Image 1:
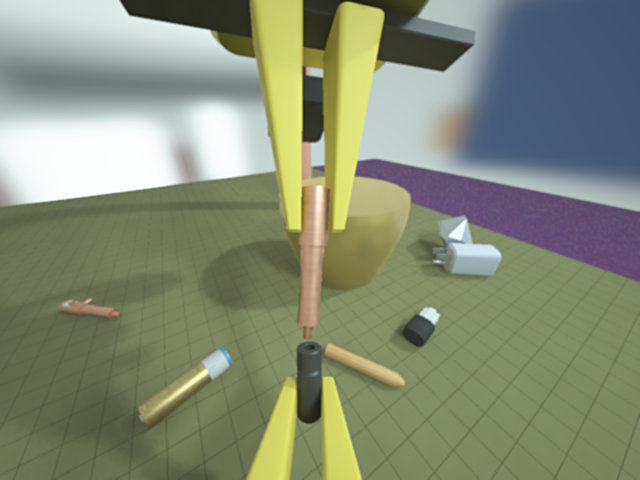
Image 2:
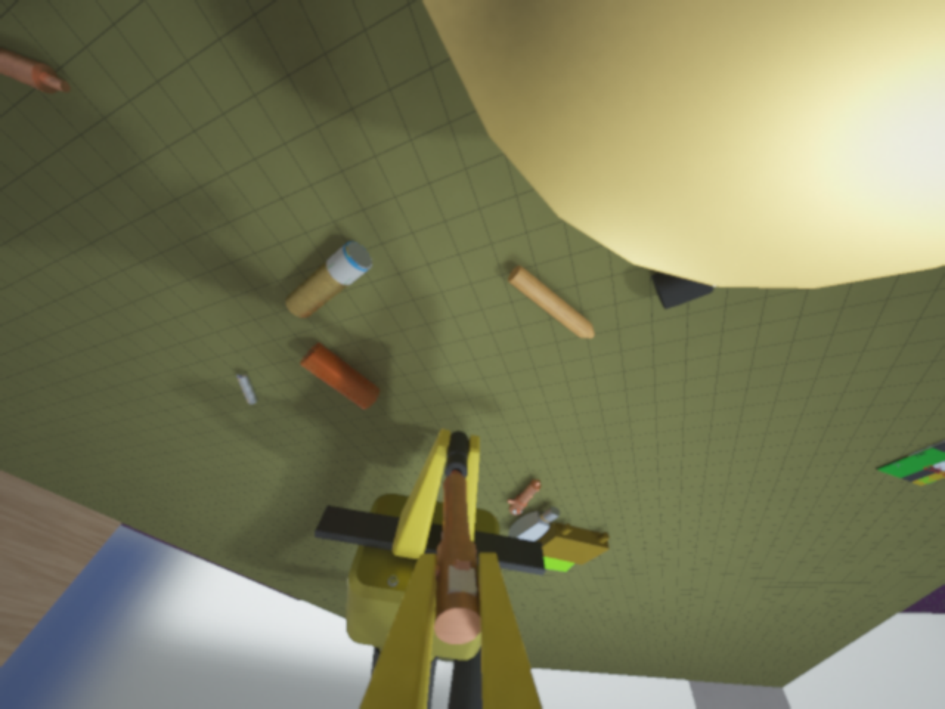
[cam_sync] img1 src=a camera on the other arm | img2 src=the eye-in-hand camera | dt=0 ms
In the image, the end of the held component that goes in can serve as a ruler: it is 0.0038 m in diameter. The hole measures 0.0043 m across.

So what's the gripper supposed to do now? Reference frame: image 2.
Tilt the held component's back end 3° to the left, pivoting on its tip. Shift the held component 1.5 mm away from the viewer. Then guide it straight in.

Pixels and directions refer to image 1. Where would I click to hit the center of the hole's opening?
(309, 346)

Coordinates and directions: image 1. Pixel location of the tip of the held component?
(307, 337)

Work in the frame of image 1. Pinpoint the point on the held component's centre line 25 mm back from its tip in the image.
(311, 272)

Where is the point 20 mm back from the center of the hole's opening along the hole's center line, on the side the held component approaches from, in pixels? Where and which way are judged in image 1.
(309, 294)

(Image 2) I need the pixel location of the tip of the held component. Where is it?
(455, 474)

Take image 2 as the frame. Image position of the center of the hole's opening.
(456, 473)

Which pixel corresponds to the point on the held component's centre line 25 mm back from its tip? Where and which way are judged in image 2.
(456, 522)

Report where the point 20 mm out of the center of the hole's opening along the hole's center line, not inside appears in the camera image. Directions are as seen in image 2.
(454, 509)

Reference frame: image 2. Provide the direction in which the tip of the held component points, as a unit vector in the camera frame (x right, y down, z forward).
[-0.06, -0.27, 0.96]

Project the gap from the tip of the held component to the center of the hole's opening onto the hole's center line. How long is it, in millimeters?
3.0 mm

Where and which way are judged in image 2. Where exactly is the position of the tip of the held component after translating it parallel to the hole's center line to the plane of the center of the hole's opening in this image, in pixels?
(455, 469)

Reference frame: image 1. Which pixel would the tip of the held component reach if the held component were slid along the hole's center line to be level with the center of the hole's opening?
(307, 344)

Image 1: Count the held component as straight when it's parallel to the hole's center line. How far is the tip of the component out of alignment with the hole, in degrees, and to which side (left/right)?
3 degrees, left
